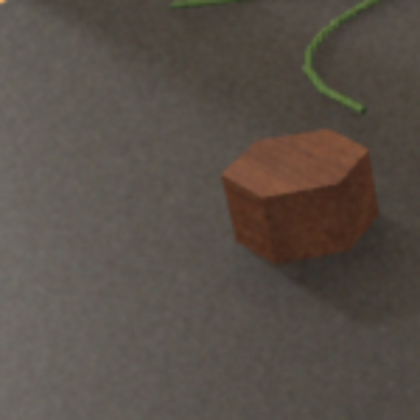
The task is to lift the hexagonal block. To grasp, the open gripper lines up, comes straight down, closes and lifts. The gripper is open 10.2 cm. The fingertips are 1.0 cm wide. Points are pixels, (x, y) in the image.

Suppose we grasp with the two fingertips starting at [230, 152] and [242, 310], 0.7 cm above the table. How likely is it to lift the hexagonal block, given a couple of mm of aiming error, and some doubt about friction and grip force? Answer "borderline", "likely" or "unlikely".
unlikely
